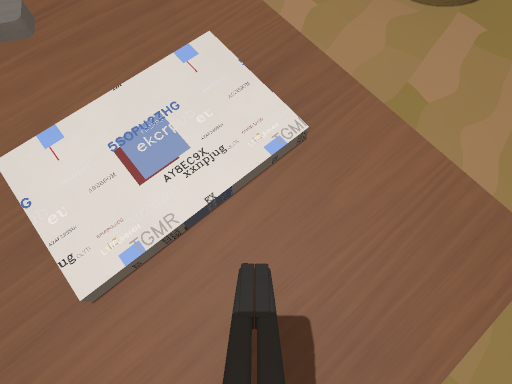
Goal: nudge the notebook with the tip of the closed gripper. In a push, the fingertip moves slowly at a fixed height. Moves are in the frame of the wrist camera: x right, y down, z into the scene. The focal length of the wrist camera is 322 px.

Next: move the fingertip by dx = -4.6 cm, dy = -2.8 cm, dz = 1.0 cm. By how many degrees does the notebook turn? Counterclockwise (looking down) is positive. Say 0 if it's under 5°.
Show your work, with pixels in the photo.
The push goes from (254, 269) to (156, 204).
In the photo, it goes mostly left.
The center of mass is at (158, 149).
The push's line passes below the center of mass.
Pushing left, below the center of mass, turns it clockwise.
Answer: -13

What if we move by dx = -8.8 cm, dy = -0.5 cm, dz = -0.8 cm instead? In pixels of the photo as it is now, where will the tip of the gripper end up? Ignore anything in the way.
(42, 261)
